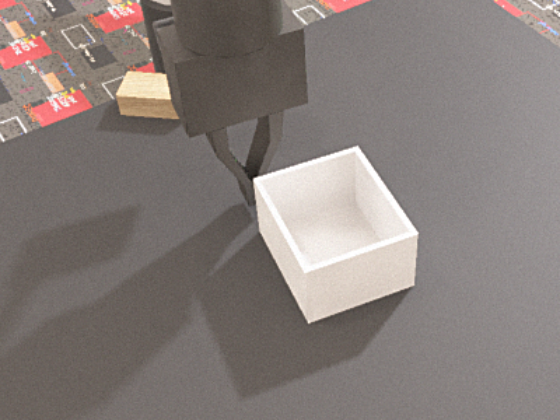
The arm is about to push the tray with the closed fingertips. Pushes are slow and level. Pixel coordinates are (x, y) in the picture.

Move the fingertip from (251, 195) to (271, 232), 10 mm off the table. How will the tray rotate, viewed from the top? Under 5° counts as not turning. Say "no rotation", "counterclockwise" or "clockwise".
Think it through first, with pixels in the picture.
In the picture, it goes mostly down.
The center of mass is at (333, 237). Projected to the push's height, it's at (334, 248).
The push's line passes left of the center of mass.
Pushing down, left of the center of mass, turns it counterclockwise.
Answer: counterclockwise
